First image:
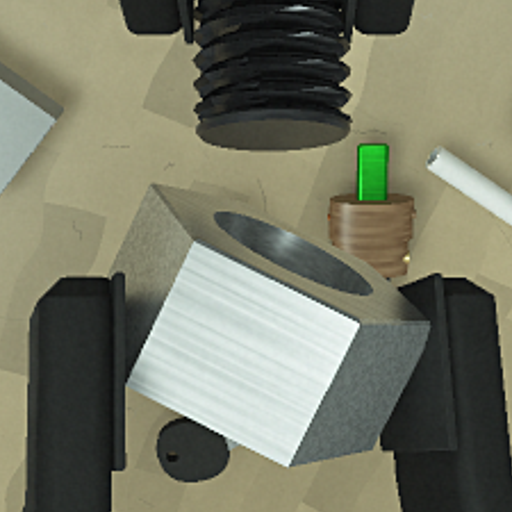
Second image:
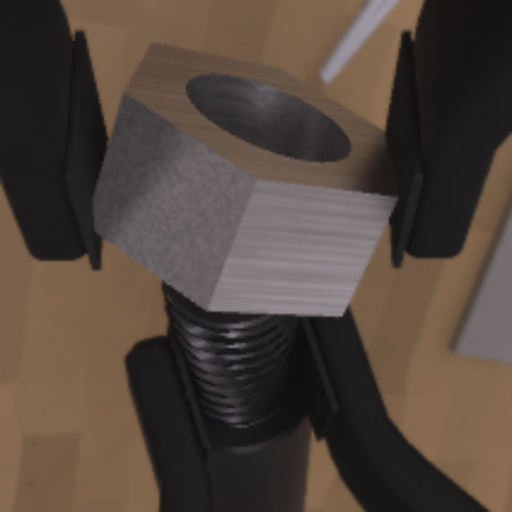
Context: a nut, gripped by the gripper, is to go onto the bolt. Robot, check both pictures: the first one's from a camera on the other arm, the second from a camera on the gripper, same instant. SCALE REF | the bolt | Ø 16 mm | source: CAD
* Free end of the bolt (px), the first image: [273, 136]
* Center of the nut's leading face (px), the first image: [293, 251]
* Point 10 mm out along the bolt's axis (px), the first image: [275, 237]
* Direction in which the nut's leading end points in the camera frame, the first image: [0.43, -0.89, -0.12]
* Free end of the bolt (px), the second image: [230, 269]
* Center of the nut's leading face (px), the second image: [224, 239]
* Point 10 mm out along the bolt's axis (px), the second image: [227, 213]
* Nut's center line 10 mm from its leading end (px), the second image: [257, 150]
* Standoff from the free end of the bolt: 11.9 mm
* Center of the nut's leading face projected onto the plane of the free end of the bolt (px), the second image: [227, 304]
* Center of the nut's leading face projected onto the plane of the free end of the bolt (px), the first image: [290, 126]

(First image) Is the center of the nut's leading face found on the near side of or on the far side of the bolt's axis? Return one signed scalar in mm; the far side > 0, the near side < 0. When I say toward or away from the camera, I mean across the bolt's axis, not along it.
-4.4

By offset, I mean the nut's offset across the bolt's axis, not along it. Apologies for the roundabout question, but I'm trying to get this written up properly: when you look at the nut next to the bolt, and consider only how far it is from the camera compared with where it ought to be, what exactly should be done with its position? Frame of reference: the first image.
Move it farther from the camera

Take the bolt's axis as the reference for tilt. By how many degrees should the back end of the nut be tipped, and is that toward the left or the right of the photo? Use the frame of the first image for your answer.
26.7°, toward the right.

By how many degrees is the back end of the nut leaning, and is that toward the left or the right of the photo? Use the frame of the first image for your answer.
26.7°, toward the left.

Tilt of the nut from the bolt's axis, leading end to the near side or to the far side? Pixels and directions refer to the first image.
Near side

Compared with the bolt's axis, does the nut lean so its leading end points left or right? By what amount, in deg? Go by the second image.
Left, 21.2°
